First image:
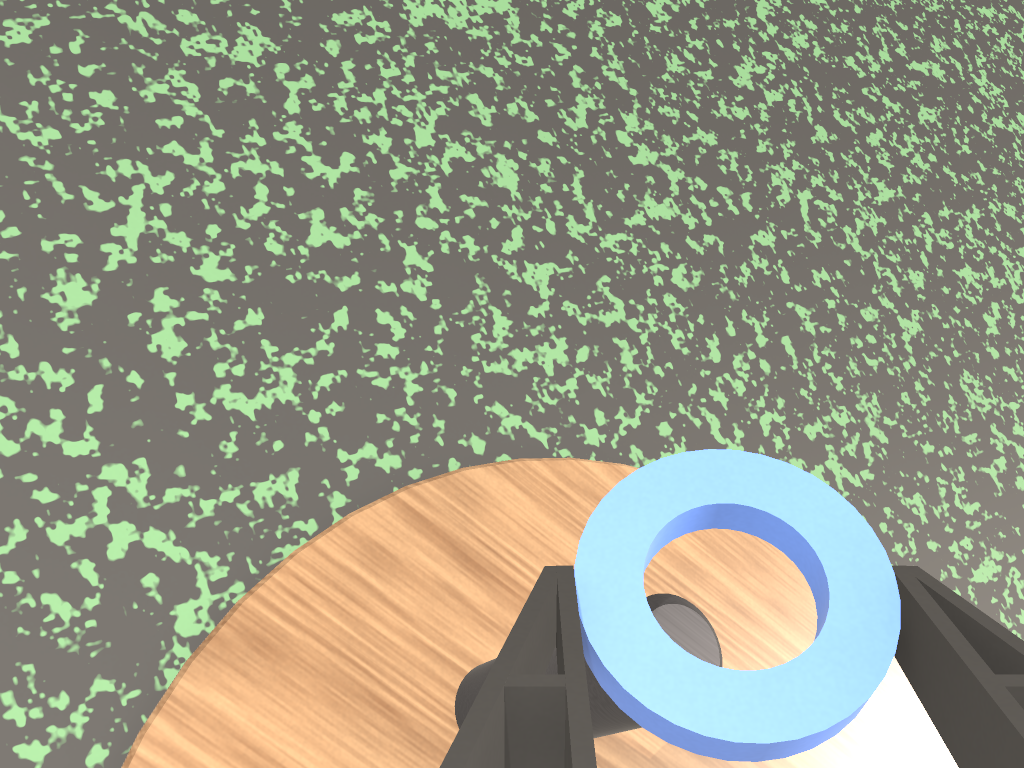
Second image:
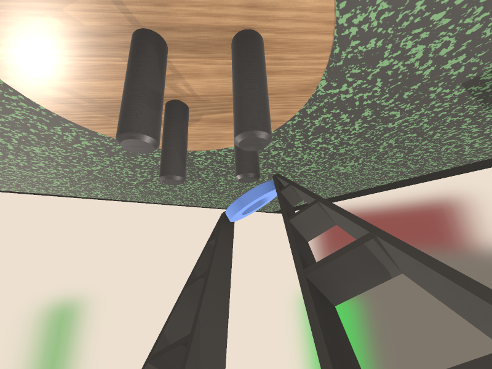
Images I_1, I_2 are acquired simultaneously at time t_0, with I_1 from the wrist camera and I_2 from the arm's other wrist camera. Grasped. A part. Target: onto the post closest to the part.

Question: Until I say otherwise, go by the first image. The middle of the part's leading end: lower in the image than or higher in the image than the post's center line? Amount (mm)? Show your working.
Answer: Leading end at (727, 606), post at (680, 651)
Gap along the axis ≈ 11.7 mm
Pushed straight on, it lands at (678, 623)
Its miss has a component of 27.6 px toward the top of the picture
Scale that way ≈ 7.13 px/mm
Offset = 27.6 / 7.13 = 3.9 mm
=> 3.9 mm higher

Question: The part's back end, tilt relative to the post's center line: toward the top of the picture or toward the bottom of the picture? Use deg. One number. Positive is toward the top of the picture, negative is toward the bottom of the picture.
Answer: +20

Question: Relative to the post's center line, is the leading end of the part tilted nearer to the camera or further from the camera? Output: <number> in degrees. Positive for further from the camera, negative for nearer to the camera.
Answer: +21

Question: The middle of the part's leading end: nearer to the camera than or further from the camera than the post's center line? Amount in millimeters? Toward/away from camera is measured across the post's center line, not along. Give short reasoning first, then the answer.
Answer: The first image: leading end at (727, 606), post at (680, 651)
The second image: leading end at (251, 197), post at (248, 180)
Let g be the gap along the axis, d the offset away from the first image's camera, and s the offset downward in the first image
s ≈ -3.9 mm
In the first image it looks 8.1 mm out along the axis: 0.6 g + 0.8 d + 0.02 s = 8.1
In the second image it looks 12.3 mm out along the axis: 0.95 g + 0.23 d - 0.22 s = 12.3
Solving: g = 11.7 mm, d = 1.5 mm
=> 1.5 mm further
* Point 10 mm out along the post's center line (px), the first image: (722, 638)
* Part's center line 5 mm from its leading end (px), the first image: (733, 589)
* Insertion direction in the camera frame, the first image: [-0.45, 0.38, 0.81]
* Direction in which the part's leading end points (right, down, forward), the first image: [0.00, 0.61, 0.79]
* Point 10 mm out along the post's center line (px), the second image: (248, 193)
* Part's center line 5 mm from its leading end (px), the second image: (255, 203)
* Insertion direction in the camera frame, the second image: [-0.04, -0.95, 0.29]
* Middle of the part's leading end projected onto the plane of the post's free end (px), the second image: (250, 181)

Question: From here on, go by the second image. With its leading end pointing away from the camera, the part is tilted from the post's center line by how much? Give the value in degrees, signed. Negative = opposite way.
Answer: 0

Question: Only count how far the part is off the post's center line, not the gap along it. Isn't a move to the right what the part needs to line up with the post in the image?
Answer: No

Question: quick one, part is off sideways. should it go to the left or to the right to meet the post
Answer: to the left
